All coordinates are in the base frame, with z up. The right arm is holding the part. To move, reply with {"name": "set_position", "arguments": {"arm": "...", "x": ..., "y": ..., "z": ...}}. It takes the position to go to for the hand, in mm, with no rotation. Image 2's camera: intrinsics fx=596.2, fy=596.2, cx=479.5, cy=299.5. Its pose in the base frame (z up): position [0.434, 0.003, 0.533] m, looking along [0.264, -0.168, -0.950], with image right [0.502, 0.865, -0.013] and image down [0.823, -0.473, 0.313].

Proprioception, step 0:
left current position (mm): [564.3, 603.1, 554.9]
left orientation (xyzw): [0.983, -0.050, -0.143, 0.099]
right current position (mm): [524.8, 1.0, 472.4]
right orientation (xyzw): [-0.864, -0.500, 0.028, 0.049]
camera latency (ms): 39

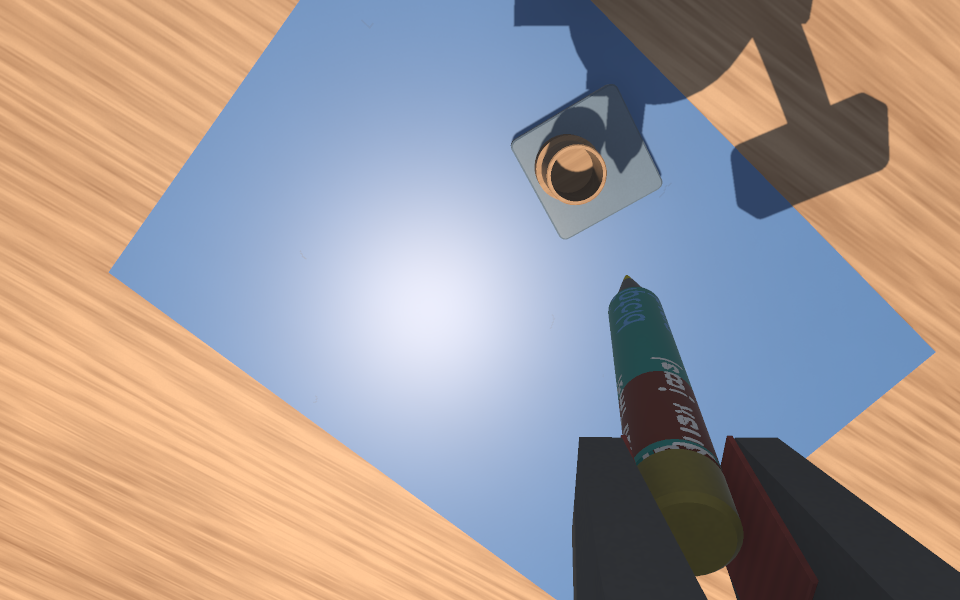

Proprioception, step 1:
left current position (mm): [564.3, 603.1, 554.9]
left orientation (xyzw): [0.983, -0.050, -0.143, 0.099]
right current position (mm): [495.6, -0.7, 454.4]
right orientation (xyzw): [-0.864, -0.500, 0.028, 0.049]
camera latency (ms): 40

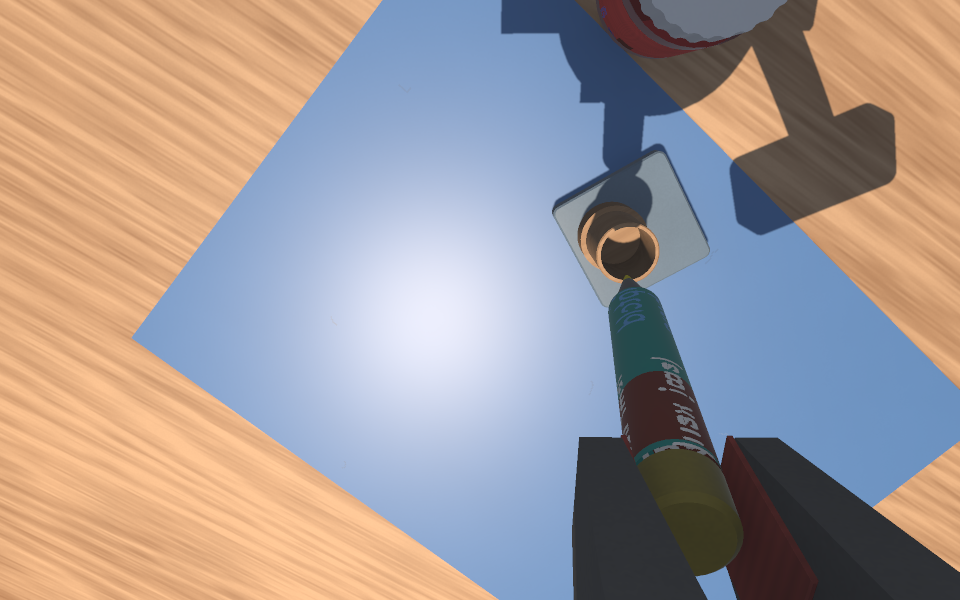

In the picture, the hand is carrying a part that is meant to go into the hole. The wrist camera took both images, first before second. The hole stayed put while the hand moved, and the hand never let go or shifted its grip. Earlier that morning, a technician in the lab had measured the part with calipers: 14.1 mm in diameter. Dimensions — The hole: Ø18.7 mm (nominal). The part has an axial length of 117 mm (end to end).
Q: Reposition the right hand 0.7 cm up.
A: {"name": "set_position", "arguments": {"arm": "right", "x": 495.6, "y": -0.7, "z": 461.4}}
